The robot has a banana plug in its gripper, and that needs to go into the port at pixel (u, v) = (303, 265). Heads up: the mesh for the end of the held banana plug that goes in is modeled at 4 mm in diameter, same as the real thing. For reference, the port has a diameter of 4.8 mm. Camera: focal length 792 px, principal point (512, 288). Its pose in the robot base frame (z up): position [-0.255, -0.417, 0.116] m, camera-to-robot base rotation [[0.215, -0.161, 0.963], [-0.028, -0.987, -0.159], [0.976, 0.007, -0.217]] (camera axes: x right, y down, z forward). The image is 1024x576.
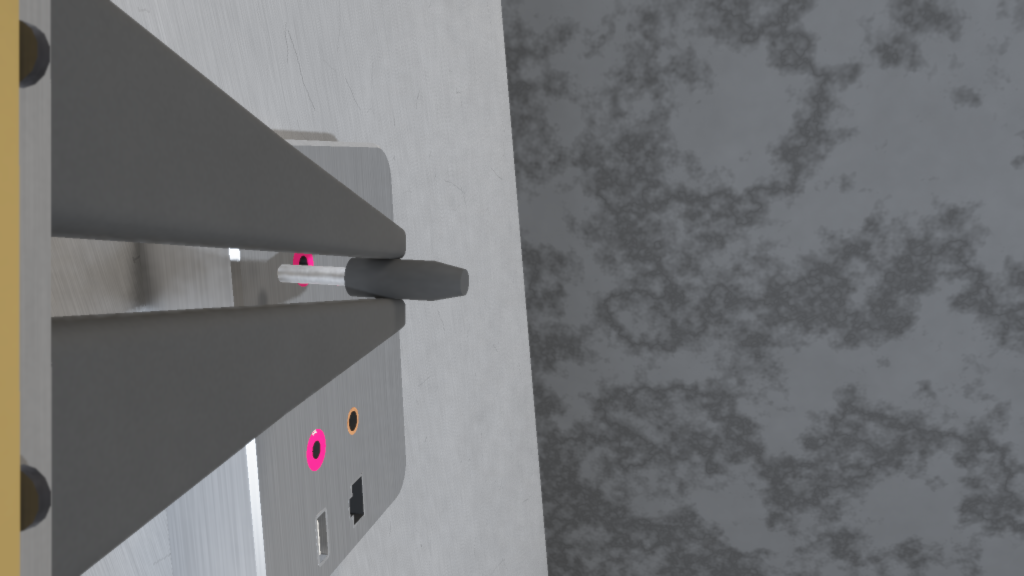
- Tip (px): (280, 273)
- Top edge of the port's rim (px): (303, 255)
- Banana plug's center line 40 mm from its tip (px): (448, 281)
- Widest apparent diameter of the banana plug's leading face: 12 px
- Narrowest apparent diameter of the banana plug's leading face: 7 px
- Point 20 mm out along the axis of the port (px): (379, 265)
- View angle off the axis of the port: 63°
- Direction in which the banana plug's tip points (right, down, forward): [-0.96, -0.05, 0.27]
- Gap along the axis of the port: 4 mm
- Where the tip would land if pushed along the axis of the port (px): (263, 273)
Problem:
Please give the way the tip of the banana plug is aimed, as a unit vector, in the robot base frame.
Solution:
[0.06, 0.03, -1.00]
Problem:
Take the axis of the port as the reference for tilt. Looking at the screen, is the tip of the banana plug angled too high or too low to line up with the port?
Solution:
Too high
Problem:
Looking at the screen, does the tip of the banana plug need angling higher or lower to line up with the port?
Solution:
Lower
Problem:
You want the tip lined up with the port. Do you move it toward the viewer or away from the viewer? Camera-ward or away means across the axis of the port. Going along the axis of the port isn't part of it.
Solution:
Away
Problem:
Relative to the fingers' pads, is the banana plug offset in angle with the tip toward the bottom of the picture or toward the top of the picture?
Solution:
Up
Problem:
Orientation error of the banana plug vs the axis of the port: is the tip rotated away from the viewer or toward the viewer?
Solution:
Away
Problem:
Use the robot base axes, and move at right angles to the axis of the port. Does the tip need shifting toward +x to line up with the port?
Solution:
Yes
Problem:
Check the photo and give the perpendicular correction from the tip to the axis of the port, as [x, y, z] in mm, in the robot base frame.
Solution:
[19.0, -0.7, 0.0]
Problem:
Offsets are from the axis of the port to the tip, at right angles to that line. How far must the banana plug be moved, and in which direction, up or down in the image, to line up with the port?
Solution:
2 mm up
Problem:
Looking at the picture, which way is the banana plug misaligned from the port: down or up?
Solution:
Down
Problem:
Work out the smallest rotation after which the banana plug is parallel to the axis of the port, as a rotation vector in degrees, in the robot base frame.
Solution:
[-2, 3, 0]
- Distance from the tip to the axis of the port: 19 mm
